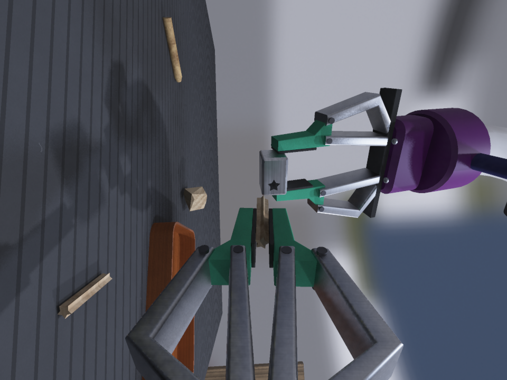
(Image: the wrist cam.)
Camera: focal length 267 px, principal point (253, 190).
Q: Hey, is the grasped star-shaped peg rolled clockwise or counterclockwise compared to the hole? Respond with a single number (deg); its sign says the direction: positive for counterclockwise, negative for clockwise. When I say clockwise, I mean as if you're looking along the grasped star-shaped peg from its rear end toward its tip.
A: -11

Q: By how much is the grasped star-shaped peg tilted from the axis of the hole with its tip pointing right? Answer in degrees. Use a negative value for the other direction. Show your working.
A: Tip at (262, 200)
30 mm back along its center line: (262, 227)
If it were straight, that would be at (268, 225)
The difference has a component of 6.4 px left
At about 1.8 px/mm, that's 6.4 / 1.8 = 3.6 mm
Its rear end leans asin(3.6 / 30) = 7° that way, so its tip points right
Answer: 7

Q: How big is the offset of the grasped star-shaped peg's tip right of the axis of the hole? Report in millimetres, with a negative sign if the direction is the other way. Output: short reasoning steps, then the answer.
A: Tip at (262, 200), hole at (273, 185)
Gap along the axis ≈ 21.9 mm
Pushed straight in, it lands at (259, 186)
Its miss has a component of 14.3 px left
Scale that way ≈ 1.37 px/mm
Offset = 14.3 / 1.37 = 10.4 mm
Answer: -10.4

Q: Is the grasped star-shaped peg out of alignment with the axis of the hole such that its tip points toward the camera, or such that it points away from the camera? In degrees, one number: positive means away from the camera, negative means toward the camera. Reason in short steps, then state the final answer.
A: Tip at (262, 200)
30 mm back along its center line: (262, 227)
If it were straight, that would be at (268, 225)
The difference has a component of 0.3 px away from the camera
At about 1.52 px/mm, that's 0.3 / 1.52 = 0.2 mm
Its rear end leans asin(0.2 / 30) = 0° that way
Answer: 0

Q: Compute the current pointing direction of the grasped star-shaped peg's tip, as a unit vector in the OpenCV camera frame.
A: [0.03, -0.46, 0.89]

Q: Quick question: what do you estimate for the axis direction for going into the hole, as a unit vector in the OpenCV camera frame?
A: [-0.08, -0.43, 0.90]
